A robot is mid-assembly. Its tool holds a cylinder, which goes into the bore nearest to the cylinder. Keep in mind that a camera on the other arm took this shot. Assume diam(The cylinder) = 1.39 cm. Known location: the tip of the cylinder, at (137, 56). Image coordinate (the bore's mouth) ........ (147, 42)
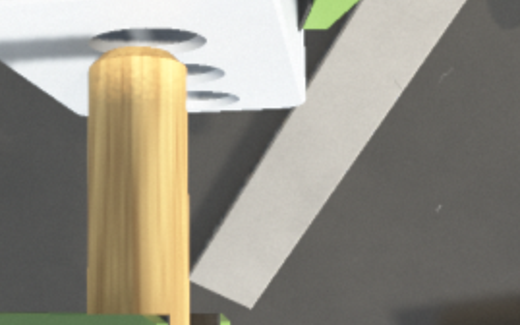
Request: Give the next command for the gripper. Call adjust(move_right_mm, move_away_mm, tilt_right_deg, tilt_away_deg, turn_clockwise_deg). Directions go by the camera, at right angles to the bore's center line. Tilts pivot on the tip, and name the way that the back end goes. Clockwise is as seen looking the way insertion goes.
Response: adjust(1.4, -1.0, 0, 3, 0)
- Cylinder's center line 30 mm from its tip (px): (138, 266)
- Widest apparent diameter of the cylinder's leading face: 69 px
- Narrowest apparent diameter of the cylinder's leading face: 20 px
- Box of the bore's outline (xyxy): [96, 29, 198, 54]
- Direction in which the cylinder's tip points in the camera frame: [0.00, -0.98, 0.18]
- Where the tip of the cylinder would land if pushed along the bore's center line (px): (137, 44)
